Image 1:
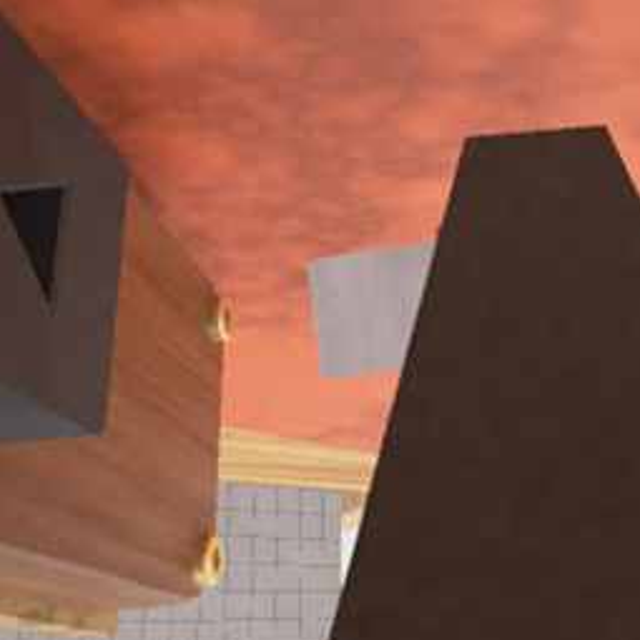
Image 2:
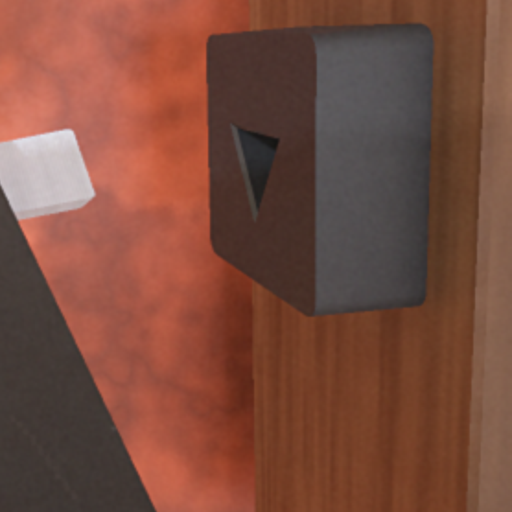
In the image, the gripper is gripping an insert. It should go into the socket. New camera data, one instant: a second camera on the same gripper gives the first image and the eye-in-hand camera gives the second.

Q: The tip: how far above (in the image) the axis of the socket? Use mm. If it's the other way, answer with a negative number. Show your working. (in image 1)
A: Tip at (324, 320), socket at (43, 229)
Gap along the axis ≈ 19.8 mm
Pushed straight in, it lands at (40, 346)
Its miss has a component of 116.4 px toward the bottom of the picture
Scale that way ≈ 14.09 px/mm
Offset = 116.4 / 14.09 = 8.3 mm
Answer: -8.3

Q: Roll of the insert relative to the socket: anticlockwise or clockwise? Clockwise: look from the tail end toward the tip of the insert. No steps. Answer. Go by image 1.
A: Clockwise

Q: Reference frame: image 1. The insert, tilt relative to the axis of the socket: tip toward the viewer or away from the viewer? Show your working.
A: If it were straight, the insert would be seen about 78° from end-on
It's seen about 73° from end-on
Its tail end leans 78 - 73 = 5° toward the viewer, so its tip points away from the viewer
Answer: Away

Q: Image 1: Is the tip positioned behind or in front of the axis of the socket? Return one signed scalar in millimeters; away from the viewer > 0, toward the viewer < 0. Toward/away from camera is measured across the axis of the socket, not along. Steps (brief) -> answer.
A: Image 1: tip at (324, 320), socket at (43, 229)
Image 2: tip at (83, 177), socket at (254, 161)
Let g be the gap along the axis, d the offset away from image 1's camera, and s the offset downward in image 1
s ≈ 8.3 mm
In image 1 it looks 16.9 mm out along the axis: 0.91 g + 0.42 d - 0.02 s = 16.9
In image 2 it looks 0.1 mm across the axis (down is positive): -0.97 d - 0.23 s = 0.1
Solving: g = 19.7 mm, d = -2.1 mm
Answer: -2.1

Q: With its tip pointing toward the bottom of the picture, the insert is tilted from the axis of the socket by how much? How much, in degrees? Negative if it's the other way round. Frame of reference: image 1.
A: 4

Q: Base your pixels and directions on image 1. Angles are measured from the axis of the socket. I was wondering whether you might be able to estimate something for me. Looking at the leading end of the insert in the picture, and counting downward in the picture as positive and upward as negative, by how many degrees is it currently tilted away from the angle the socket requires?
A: +4°
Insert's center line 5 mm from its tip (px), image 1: (394, 309)
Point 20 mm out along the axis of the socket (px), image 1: (322, 204)
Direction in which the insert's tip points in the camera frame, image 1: [-0.98, 0.16, 0.08]
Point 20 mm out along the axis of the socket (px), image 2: (63, 178)
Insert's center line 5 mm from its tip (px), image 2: (30, 187)
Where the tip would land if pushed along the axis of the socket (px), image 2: (294, 158)

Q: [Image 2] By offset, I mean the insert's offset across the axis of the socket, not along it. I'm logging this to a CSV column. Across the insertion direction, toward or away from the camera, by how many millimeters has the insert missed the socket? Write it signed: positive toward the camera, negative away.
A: 8.5

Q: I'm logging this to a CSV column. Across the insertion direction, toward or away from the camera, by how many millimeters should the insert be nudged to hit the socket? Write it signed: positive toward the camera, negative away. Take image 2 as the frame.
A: -8.5
